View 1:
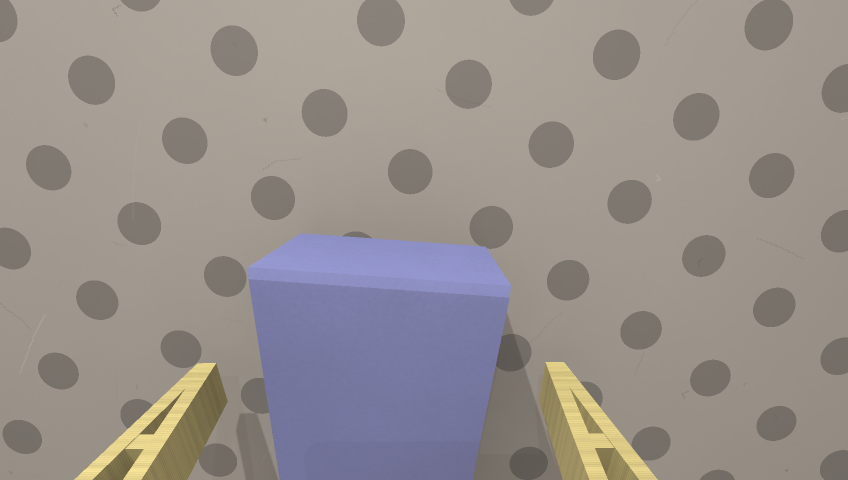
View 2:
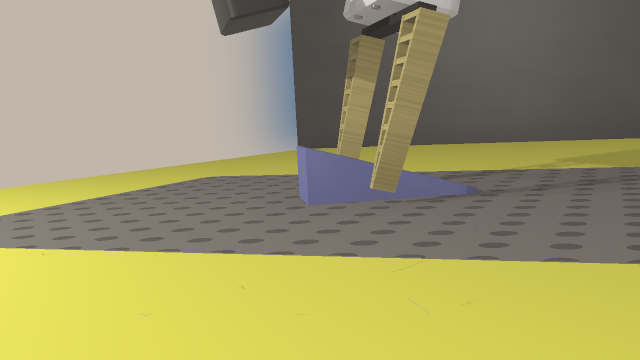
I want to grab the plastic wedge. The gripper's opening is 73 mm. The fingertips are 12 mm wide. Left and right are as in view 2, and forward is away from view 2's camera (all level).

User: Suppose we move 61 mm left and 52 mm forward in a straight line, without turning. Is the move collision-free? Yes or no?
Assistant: No
